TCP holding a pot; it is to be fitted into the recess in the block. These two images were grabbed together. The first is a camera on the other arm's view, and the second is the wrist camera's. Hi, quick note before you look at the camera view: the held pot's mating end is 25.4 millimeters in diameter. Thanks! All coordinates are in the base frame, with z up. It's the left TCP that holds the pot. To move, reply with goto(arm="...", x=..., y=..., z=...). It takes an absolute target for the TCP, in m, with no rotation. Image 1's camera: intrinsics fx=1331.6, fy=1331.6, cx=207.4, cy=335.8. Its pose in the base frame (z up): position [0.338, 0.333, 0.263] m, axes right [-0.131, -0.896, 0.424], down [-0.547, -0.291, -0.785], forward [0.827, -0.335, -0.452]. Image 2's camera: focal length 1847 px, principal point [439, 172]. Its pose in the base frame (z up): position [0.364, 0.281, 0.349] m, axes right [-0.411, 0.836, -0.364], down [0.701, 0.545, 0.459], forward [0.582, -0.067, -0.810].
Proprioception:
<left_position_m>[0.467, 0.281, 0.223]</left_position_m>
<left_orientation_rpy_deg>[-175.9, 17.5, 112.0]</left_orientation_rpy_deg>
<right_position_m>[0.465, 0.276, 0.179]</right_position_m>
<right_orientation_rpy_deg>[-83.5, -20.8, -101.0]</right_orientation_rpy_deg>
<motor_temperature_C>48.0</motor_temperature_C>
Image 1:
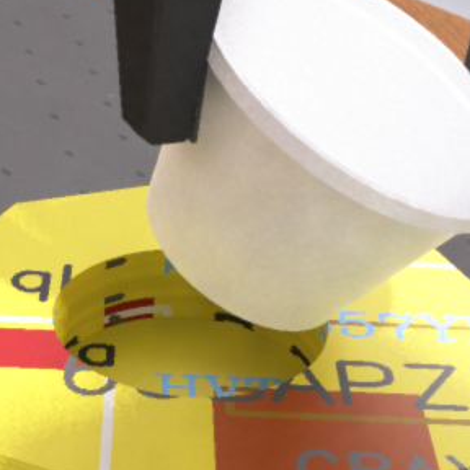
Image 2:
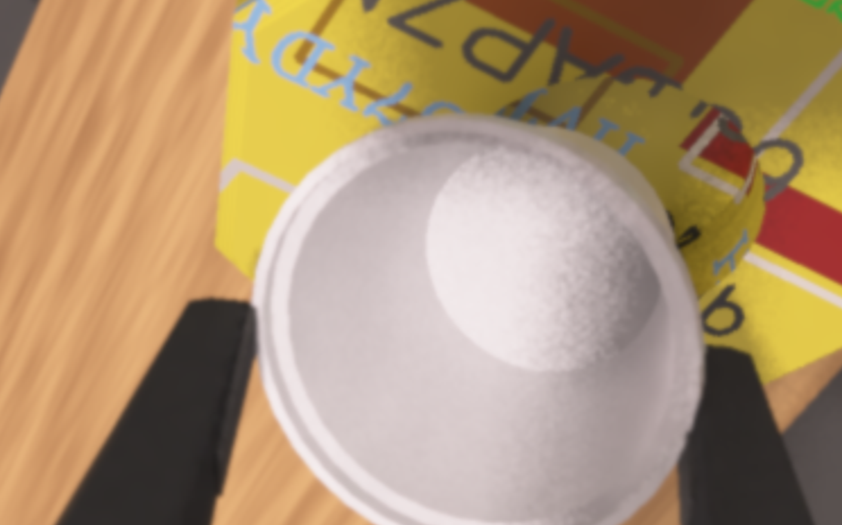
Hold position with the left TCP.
goto(arm="left", x=0.467, y=0.281, z=0.223)
